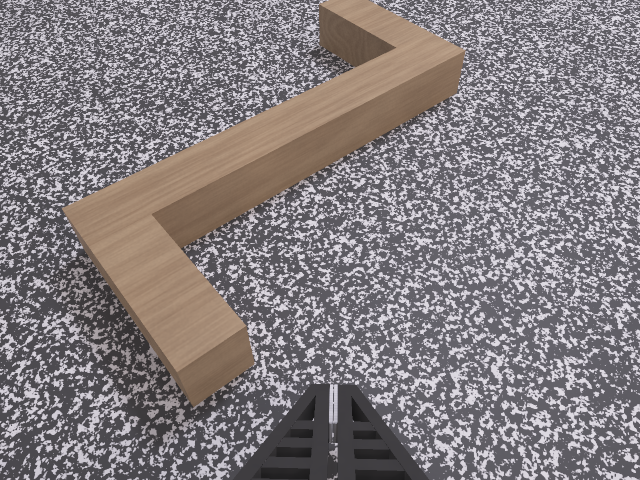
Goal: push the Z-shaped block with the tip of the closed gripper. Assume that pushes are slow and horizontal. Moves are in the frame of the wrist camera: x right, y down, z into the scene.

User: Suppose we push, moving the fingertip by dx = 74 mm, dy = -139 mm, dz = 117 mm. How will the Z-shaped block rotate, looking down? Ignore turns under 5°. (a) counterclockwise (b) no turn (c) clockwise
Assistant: b
